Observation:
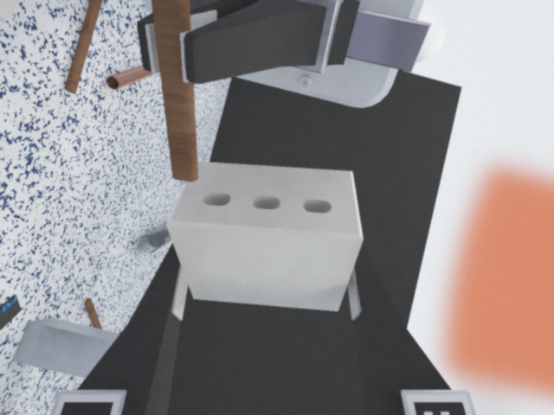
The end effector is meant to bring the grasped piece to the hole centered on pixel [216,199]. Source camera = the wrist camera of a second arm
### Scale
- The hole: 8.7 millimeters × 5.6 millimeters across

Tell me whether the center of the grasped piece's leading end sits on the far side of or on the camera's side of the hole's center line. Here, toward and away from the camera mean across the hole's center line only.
Far side
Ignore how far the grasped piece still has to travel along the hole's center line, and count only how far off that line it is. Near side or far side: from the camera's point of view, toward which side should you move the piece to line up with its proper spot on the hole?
Near side
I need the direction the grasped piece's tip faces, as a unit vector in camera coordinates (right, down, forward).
[-0.13, 0.74, 0.65]
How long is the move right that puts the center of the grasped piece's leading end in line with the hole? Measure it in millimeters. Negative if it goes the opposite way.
7
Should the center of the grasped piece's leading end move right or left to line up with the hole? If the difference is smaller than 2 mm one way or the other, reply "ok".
Right
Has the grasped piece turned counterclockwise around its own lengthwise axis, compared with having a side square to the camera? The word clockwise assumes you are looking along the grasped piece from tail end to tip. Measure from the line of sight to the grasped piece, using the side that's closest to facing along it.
No
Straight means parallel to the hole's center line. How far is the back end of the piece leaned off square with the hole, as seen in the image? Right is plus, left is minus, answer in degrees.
7°
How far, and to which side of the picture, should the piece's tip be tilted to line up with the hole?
7° to the right
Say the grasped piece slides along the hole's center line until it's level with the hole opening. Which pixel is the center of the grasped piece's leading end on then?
(189, 191)
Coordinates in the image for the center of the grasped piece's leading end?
(185, 176)
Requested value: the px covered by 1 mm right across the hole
3.3
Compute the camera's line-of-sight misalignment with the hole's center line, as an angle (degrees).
47°
